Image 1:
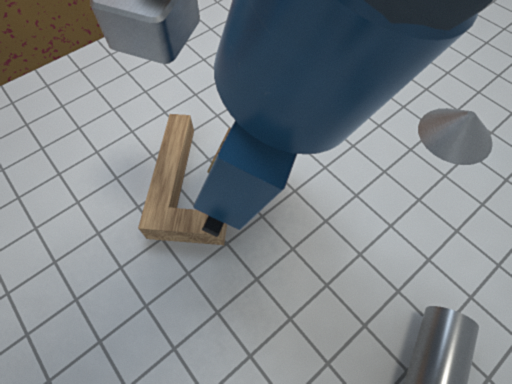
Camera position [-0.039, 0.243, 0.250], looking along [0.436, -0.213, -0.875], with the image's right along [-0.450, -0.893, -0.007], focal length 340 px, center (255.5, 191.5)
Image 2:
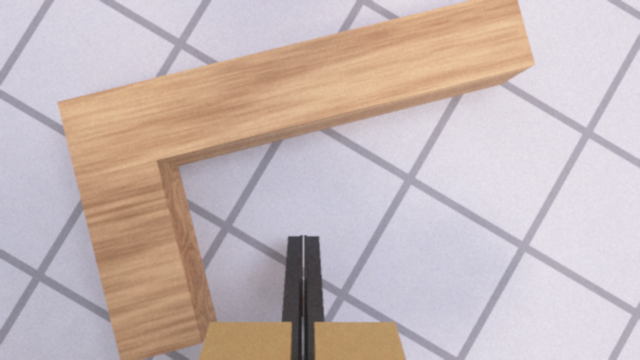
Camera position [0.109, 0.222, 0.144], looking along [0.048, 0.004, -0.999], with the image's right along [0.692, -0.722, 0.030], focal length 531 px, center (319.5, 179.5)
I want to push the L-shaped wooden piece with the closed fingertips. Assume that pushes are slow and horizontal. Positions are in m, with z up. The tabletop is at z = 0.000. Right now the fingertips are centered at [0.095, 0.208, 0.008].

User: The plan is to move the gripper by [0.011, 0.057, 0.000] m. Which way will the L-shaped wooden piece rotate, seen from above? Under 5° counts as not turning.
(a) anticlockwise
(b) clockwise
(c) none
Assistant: b
